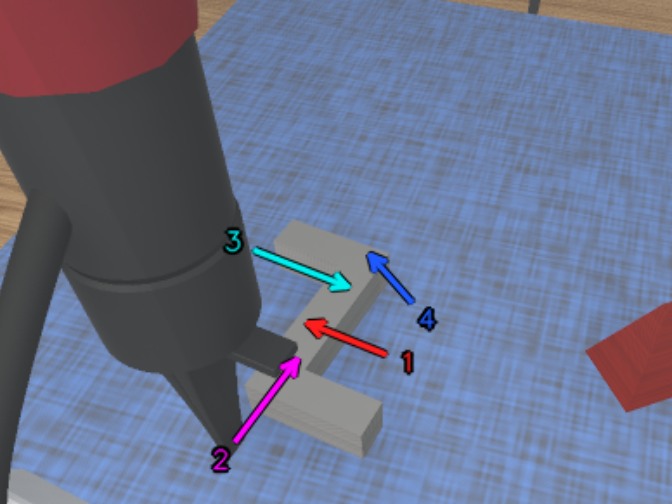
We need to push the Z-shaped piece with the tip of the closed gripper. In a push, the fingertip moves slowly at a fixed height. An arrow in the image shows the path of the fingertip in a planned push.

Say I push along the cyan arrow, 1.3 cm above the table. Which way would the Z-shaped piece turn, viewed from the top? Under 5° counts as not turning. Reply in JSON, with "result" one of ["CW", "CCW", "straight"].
{"result": "CW"}
